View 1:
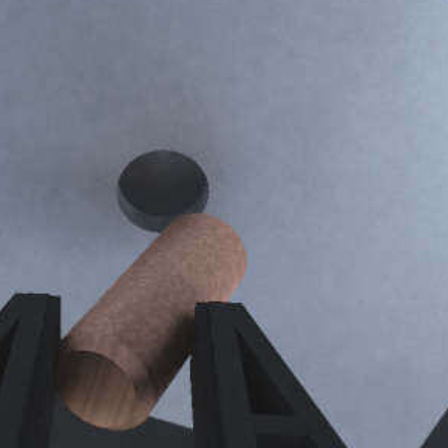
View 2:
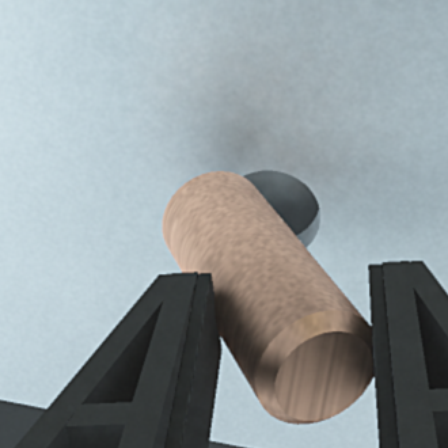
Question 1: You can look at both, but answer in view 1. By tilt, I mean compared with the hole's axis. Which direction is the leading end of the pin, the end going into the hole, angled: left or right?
right
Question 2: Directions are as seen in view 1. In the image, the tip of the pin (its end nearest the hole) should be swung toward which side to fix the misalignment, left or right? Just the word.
left
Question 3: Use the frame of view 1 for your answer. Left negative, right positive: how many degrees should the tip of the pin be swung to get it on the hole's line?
-23°
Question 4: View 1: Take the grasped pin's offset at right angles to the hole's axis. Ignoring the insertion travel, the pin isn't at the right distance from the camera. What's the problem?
It's too far from the camera.
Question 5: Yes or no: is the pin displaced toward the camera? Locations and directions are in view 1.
No
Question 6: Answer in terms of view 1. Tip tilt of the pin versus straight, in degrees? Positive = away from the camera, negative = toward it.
+4°
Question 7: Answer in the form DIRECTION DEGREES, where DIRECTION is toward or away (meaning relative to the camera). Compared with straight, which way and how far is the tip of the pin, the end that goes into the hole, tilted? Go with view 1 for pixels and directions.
away 4
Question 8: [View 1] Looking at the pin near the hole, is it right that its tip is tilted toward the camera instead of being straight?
No
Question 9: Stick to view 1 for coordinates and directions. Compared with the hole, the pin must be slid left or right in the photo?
Left
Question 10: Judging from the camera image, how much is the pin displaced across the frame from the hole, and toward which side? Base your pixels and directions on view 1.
6.1 mm toward the right
